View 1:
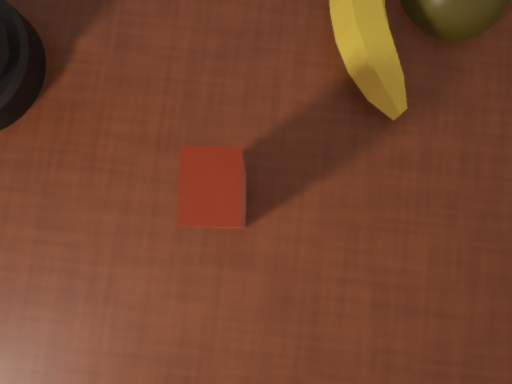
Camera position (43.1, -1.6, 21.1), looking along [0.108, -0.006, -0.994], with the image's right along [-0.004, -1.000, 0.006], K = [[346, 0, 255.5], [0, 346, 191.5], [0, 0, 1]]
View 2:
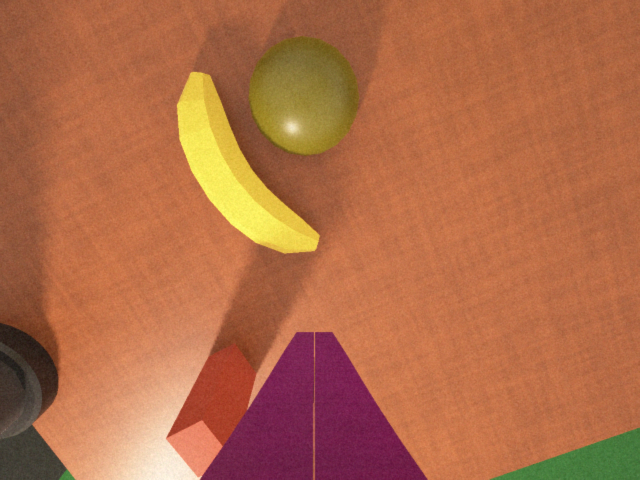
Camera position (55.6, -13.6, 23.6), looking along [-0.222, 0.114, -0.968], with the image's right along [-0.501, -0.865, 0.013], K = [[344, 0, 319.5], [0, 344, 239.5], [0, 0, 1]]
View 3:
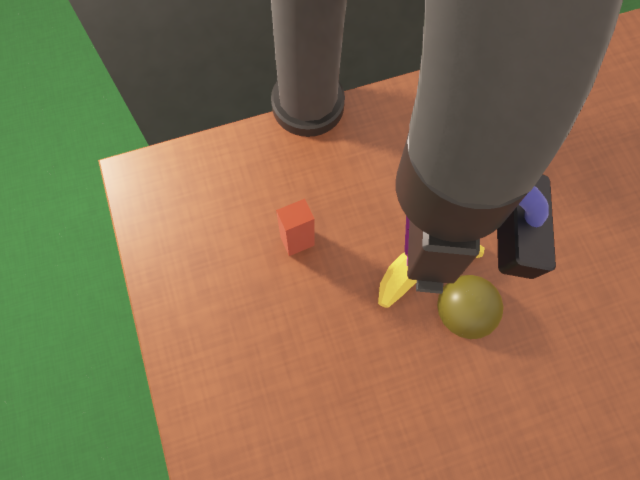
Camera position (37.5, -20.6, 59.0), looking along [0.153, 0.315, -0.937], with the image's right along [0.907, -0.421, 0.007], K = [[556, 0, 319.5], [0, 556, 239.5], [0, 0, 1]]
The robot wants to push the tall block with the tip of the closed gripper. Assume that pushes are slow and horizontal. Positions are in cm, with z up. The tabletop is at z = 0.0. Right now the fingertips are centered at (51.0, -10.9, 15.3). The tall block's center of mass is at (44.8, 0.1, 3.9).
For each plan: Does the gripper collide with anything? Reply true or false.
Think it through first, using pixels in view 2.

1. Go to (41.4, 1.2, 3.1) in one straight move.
Path of the gripper's tip: (314, 352) to (236, 433)
Height above the table: 15.3 cm to 3.1 cm
After 14.3 cm, a finger hits the tall block at (227, 453).
Answer: true
